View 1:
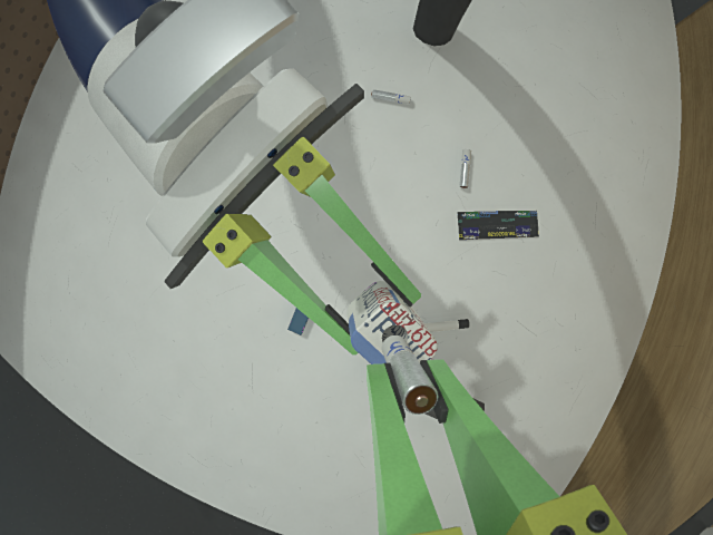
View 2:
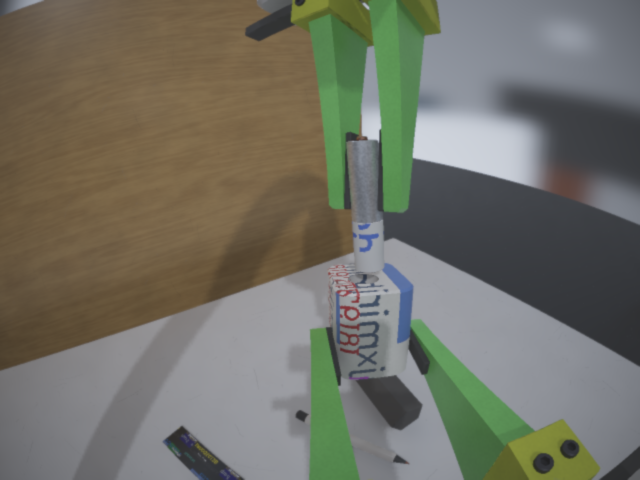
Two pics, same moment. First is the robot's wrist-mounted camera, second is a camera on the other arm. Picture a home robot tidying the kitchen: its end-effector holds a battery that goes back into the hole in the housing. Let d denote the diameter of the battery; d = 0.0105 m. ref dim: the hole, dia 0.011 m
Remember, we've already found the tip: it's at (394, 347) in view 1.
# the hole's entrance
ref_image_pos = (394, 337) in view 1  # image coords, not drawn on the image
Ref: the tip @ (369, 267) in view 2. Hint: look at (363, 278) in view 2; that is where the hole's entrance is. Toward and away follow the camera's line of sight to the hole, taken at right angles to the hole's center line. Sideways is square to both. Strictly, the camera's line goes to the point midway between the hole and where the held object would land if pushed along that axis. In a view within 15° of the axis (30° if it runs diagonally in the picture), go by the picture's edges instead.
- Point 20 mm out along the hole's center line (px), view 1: (404, 360)
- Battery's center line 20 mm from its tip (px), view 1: (404, 367)
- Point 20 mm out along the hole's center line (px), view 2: (363, 222)
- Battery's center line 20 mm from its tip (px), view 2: (367, 212)
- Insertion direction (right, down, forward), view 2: [0.03, 0.97, 0.24]
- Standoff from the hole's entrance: 3.4 mm
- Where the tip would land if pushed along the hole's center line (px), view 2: (369, 276)
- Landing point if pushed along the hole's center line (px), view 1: (392, 343)
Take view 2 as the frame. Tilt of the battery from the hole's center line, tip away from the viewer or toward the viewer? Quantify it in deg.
5° away
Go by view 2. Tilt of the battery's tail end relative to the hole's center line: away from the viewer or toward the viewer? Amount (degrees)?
5° toward
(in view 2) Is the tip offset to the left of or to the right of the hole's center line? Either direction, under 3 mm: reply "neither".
neither
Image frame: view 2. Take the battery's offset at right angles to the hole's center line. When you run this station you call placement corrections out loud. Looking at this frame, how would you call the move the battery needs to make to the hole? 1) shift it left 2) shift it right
1
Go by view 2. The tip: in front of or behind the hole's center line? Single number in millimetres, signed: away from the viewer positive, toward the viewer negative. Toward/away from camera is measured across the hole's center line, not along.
2.2
